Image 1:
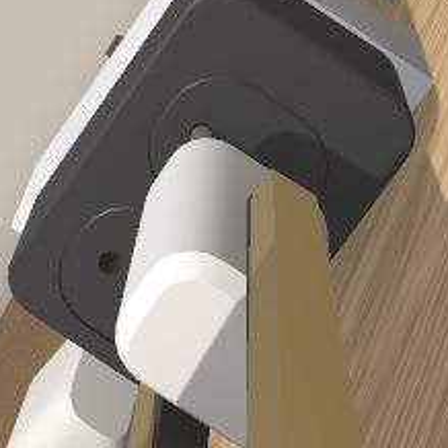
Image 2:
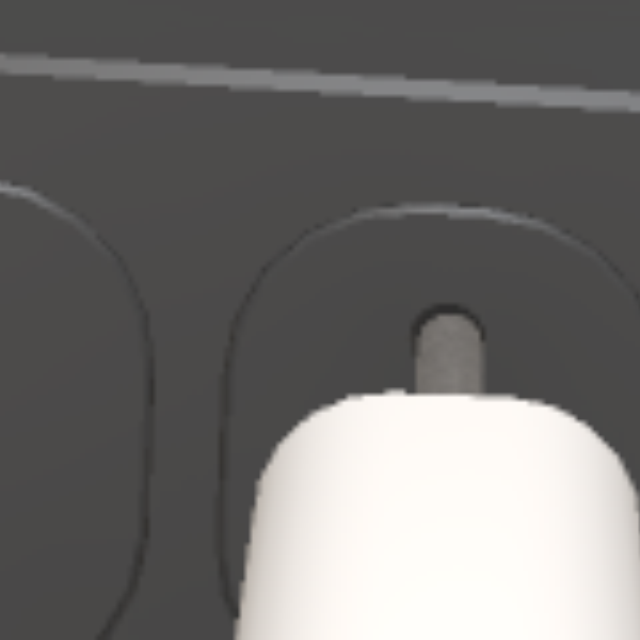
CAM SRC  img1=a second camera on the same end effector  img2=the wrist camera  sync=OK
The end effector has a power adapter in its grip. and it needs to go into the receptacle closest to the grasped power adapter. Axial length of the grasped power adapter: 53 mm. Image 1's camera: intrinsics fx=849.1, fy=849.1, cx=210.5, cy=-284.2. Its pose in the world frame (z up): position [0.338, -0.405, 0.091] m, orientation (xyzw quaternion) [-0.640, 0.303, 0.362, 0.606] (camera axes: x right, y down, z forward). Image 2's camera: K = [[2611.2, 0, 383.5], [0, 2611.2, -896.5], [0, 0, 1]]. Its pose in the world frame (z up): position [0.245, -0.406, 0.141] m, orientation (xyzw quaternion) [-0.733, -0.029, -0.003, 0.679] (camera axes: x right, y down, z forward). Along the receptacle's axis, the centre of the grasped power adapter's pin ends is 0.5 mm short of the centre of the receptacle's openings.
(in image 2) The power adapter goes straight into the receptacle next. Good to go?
Yes. It's lined up and straight, so slide it straight in.
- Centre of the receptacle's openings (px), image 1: (238, 159)
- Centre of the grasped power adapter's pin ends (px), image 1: (239, 159)
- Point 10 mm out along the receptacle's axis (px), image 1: (237, 190)
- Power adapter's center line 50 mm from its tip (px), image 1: (226, 351)
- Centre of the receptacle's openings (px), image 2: (441, 472)
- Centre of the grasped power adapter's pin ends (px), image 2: (447, 476)
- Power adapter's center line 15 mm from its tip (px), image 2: (444, 612)
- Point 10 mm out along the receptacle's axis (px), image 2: (438, 564)
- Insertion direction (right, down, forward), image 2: [0.04, -0.08, 1.00]
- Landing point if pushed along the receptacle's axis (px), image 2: (447, 472)
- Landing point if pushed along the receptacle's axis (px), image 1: (239, 158)
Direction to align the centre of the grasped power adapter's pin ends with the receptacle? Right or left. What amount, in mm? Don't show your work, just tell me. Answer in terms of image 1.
Left, 0.2 mm
